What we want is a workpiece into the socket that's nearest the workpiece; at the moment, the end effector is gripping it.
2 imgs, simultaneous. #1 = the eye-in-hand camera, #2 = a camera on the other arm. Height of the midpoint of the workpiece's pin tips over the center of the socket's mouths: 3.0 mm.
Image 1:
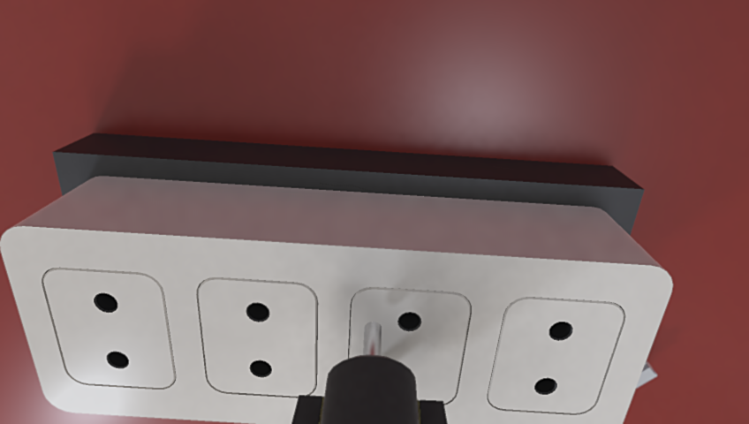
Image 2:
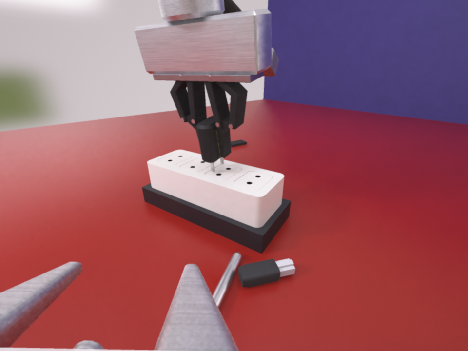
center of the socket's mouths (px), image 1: (406, 350)
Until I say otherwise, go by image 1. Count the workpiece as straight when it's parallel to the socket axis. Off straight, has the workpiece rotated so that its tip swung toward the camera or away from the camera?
Toward the camera
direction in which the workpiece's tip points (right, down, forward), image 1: [0.02, -0.55, 0.84]
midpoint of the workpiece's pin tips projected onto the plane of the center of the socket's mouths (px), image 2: (218, 169)
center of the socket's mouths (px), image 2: (223, 171)
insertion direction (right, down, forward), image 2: [0.01, 0.91, 0.42]
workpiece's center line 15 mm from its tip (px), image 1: (370, 402)
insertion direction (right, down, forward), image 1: [0.02, -0.41, 0.91]
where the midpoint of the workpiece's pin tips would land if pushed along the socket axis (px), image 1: (372, 344)
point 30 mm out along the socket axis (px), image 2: (223, 146)
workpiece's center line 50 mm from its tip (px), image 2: (212, 126)
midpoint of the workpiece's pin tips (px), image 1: (372, 351)
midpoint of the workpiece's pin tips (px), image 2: (218, 167)
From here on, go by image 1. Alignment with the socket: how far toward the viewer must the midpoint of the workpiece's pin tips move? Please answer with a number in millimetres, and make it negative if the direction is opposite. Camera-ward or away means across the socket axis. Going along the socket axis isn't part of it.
-2.1
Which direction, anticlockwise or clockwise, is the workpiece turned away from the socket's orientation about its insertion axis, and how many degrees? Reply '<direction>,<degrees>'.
anticlockwise,2
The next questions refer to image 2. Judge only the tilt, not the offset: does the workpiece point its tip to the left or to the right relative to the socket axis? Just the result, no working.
right
